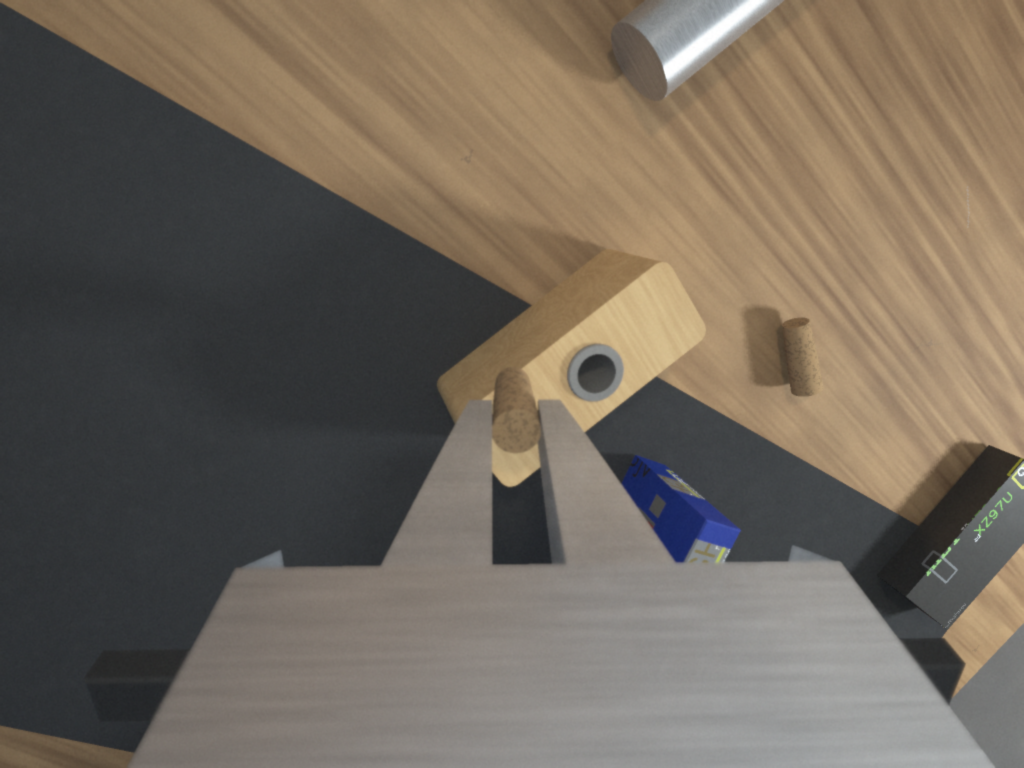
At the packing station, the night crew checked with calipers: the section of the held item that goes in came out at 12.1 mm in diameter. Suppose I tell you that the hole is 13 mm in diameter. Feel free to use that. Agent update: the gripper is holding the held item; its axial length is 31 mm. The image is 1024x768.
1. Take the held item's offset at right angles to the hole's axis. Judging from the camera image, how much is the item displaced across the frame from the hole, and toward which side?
28.1 mm toward the left

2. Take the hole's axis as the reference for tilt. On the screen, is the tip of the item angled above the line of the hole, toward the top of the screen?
Yes

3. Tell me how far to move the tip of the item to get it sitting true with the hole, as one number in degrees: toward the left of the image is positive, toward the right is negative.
12.9°
